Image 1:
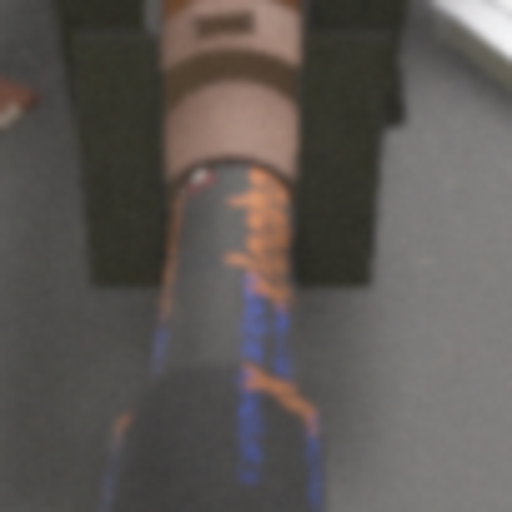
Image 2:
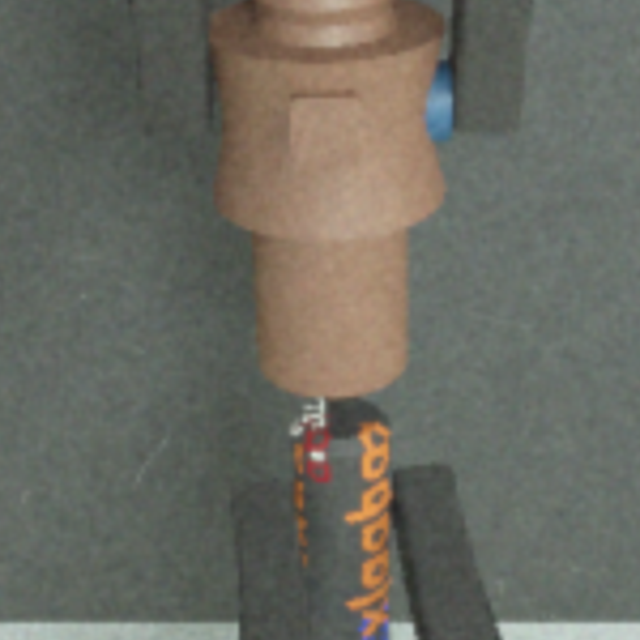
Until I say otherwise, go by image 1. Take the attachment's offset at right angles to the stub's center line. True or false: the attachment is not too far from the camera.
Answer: False

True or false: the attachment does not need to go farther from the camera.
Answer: True

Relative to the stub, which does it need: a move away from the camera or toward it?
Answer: toward
